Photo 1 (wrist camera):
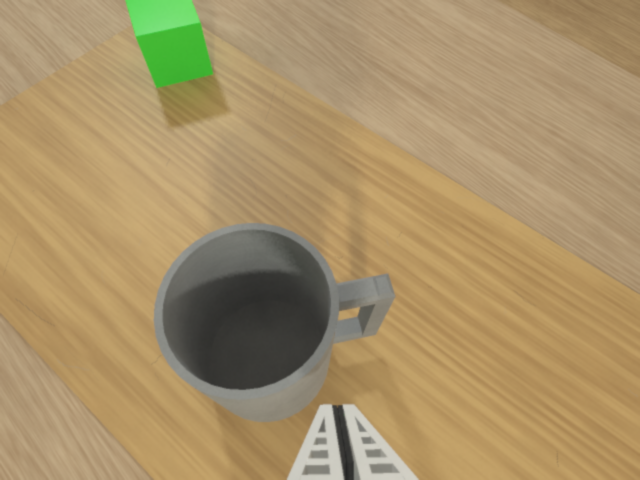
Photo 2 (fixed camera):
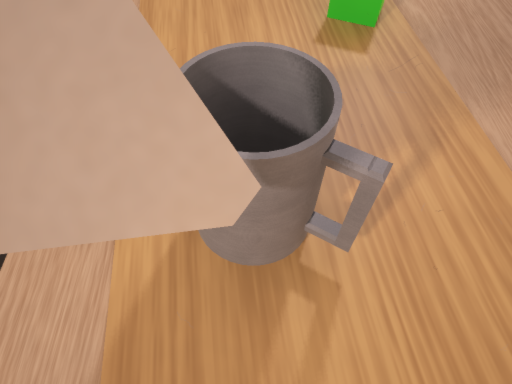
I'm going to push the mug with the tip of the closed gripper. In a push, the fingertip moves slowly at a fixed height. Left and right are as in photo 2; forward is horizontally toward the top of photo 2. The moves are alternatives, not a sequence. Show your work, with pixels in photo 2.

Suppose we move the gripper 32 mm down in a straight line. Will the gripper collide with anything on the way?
Path of the gripper's tip: (233, 195) to (237, 240)
Height above the table: 108 mm to 76 mm
Nothing is in the way.
Answer: No

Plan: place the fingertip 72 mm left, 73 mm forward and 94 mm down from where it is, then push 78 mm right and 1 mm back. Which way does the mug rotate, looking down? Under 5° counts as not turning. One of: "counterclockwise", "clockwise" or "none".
Center of mass: (263, 176)
Path: (134, 184) to (252, 186)
Looking along the push, its line passes 15 mm left of the center of mass.
Pushing on the left turns it clockwise.
Answer: clockwise

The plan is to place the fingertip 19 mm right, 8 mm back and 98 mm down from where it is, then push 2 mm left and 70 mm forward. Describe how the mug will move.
Center of mass: (263, 176)
Path: (275, 309) to (269, 202)
Looking along the push, its line passes 5 mm right of the center of mass.
Pushing on the right turns it counterclockwise.
Answer: It slides, and turns counterclockwise by about 15° (seen from above).
